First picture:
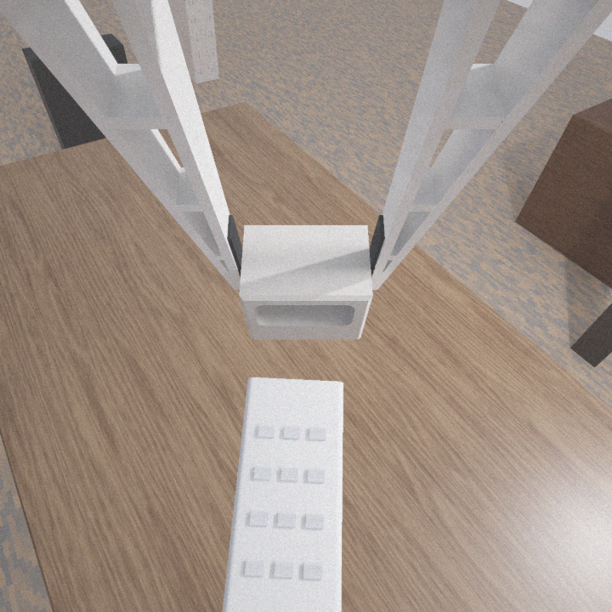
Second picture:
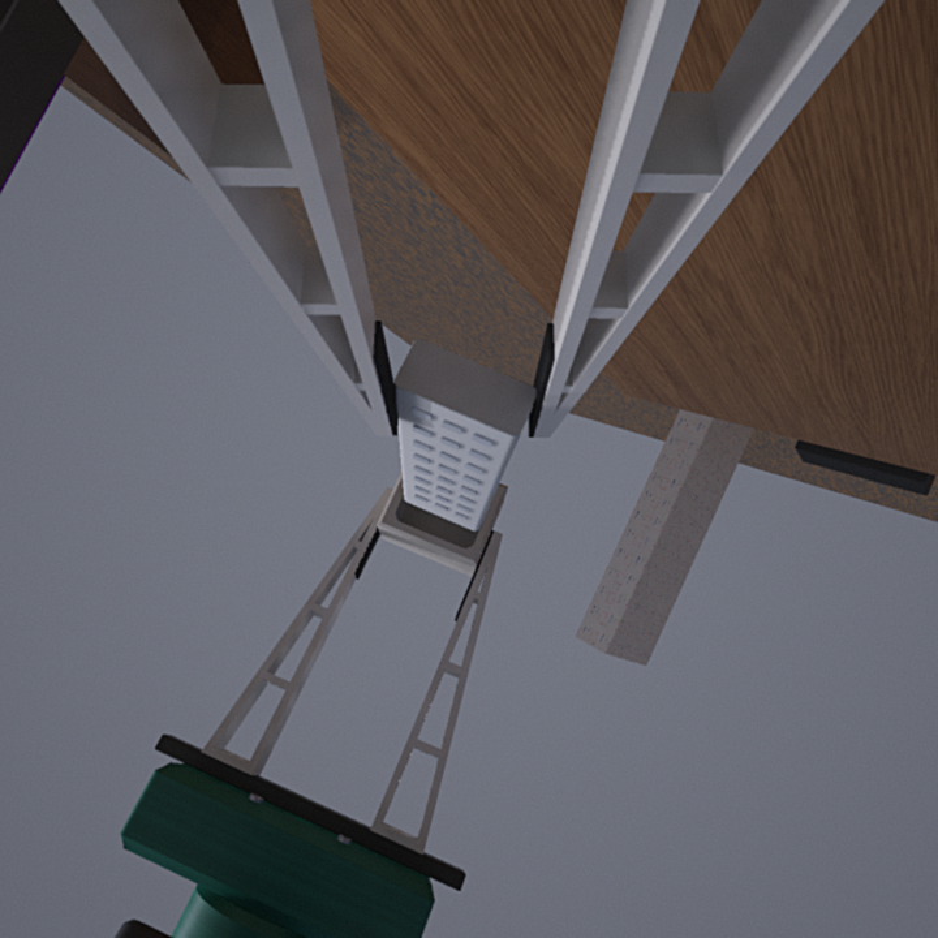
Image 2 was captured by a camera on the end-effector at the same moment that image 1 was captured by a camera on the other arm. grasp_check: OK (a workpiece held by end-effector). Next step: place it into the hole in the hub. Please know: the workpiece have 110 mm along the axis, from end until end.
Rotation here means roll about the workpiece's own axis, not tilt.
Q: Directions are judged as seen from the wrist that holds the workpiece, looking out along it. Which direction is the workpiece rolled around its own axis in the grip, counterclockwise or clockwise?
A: Clockwise
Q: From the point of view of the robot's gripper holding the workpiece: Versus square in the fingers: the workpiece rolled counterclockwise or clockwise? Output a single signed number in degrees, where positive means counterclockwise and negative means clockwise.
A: -23
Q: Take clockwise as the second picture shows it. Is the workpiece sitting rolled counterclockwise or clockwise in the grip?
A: Clockwise
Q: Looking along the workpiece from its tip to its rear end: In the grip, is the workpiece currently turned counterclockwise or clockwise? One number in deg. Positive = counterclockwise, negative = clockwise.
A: 23
